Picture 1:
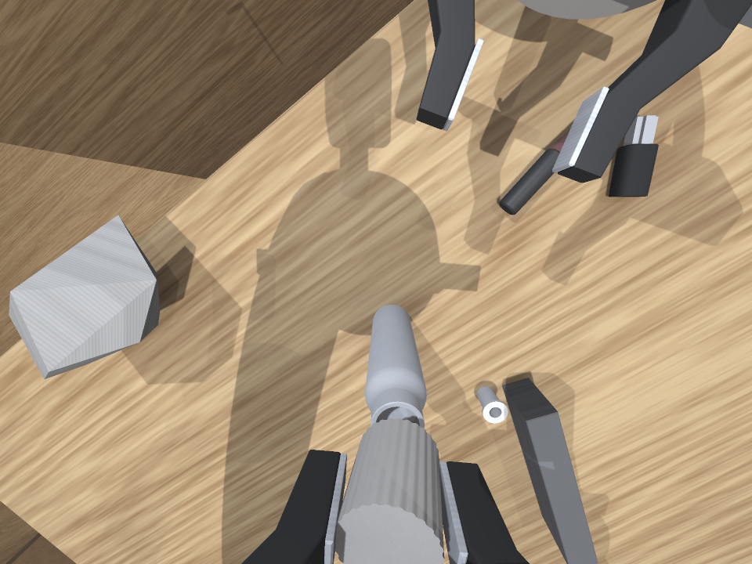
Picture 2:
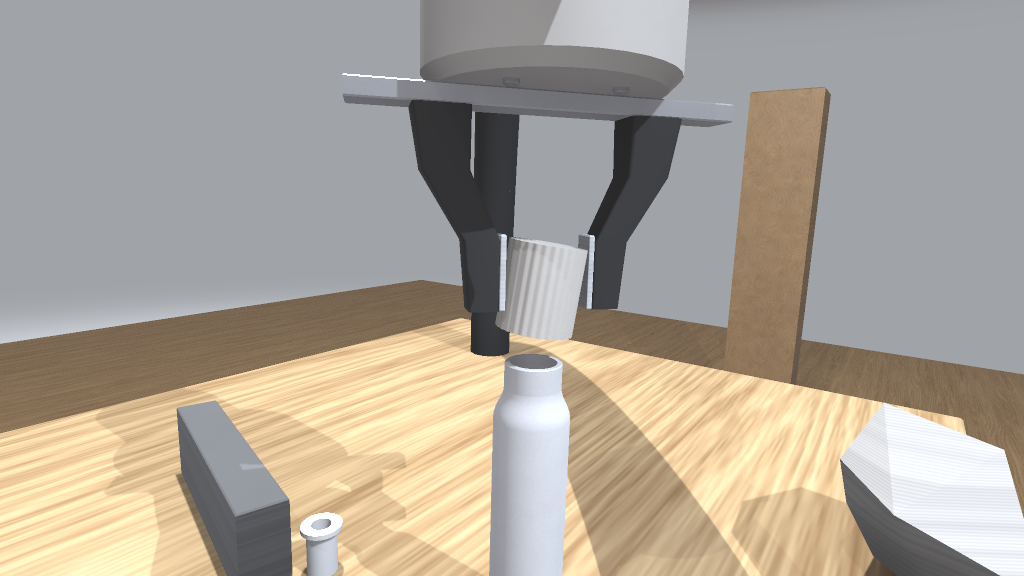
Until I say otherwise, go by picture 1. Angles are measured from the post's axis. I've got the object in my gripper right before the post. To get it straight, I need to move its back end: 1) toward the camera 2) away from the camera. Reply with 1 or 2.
2
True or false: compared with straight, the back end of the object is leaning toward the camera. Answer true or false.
true
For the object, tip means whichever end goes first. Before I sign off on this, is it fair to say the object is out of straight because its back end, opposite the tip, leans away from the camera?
No
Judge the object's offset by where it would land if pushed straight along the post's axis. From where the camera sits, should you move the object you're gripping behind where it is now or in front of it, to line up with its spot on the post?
In front
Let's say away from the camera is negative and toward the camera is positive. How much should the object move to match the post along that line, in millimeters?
+1.5 mm
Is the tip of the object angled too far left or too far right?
Too far right
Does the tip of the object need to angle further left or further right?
Further left
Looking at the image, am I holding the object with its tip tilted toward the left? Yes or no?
No
